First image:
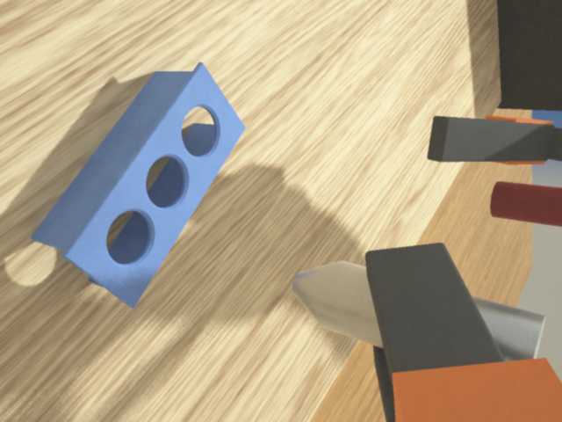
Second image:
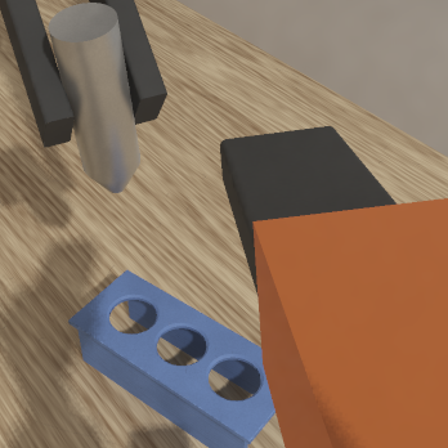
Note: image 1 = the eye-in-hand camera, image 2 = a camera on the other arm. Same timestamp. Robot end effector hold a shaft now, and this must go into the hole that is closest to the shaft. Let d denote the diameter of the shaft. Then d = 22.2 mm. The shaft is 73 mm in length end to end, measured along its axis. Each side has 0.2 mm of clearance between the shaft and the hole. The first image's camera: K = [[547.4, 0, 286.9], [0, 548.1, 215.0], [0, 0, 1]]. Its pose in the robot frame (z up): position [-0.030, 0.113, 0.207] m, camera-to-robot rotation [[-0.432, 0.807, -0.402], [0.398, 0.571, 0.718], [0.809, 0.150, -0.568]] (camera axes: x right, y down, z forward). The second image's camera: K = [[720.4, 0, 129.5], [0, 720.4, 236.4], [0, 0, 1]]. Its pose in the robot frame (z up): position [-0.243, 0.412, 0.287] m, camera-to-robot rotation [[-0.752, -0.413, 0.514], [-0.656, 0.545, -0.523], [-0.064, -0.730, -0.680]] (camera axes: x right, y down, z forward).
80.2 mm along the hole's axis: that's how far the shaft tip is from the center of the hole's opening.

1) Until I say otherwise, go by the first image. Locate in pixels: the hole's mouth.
[131, 238]
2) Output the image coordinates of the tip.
[297, 283]
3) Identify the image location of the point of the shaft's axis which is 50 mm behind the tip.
[448, 329]
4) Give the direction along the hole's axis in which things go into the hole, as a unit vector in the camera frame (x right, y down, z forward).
[-0.81, -0.15, 0.57]
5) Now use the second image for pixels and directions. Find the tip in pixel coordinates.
[116, 186]
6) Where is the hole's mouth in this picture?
[132, 313]
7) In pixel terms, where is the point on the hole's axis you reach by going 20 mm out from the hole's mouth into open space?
[130, 284]
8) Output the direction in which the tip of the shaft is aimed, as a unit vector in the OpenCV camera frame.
[0.13, 0.66, 0.74]
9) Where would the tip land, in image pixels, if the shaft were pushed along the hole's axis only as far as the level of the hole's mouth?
[129, 320]
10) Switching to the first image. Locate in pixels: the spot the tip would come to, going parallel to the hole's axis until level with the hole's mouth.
[138, 240]
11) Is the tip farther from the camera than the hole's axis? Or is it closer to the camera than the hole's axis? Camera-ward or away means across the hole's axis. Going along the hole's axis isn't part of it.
farther
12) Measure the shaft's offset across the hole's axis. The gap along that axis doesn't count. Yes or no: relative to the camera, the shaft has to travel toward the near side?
Yes
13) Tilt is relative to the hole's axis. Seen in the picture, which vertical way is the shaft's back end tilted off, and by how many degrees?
Down, 2°
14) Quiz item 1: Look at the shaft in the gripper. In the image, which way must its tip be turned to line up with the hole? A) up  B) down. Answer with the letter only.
B
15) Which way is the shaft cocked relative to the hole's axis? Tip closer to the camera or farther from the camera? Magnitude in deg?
closer, 6 degrees
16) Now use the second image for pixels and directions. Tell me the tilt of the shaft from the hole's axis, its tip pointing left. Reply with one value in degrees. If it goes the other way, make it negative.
-4
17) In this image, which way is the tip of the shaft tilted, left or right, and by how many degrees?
Right, 4 degrees
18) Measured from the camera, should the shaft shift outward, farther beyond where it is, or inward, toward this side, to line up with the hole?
Outward
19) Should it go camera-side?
No.
